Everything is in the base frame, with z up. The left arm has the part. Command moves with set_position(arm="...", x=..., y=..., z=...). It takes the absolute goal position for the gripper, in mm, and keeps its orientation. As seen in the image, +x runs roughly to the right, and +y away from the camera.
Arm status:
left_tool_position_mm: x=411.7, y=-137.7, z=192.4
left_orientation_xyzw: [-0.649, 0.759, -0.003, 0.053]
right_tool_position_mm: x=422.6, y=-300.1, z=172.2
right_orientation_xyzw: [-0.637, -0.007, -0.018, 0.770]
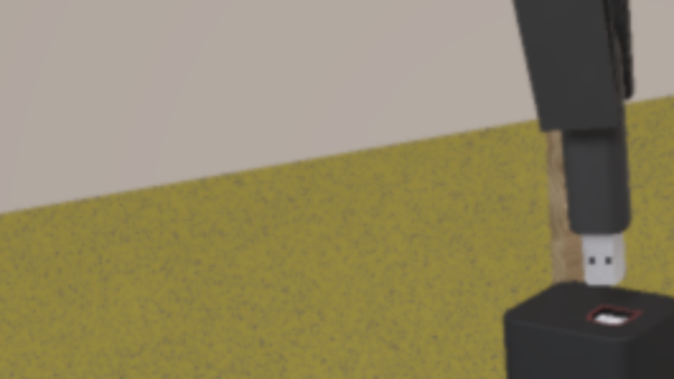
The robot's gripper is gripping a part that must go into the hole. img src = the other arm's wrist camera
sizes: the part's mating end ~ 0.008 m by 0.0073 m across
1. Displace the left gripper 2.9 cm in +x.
set_position(arm="left", x=440.7, y=-137.7, z=192.4)
